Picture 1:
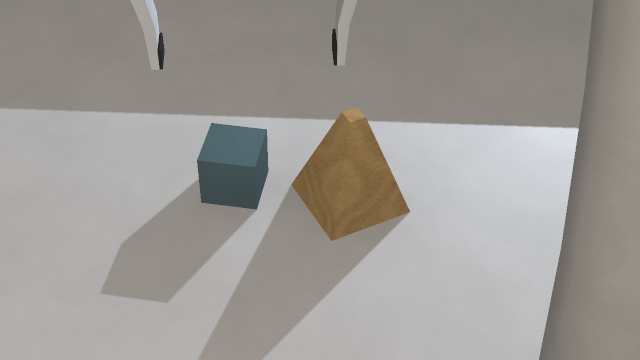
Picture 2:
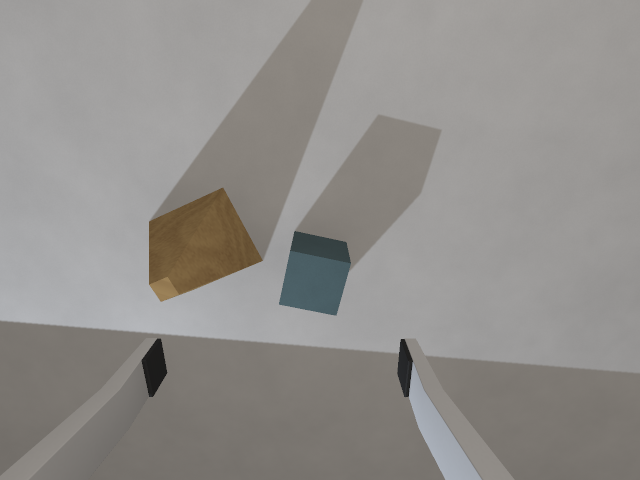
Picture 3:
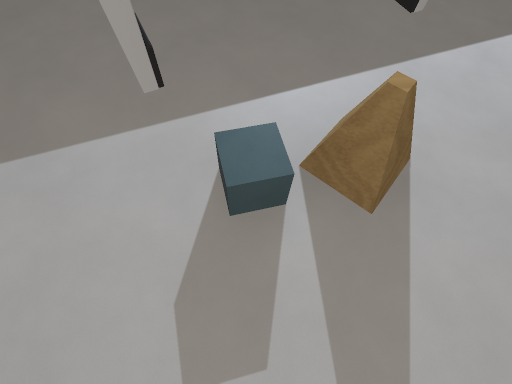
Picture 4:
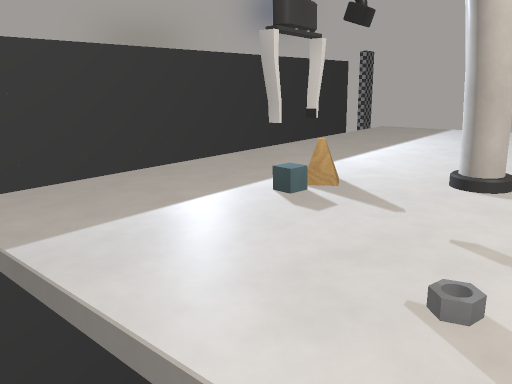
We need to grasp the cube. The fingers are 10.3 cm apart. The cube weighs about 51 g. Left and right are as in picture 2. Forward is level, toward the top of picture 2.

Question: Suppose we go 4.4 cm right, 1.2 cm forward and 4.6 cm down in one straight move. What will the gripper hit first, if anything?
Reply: Nothing
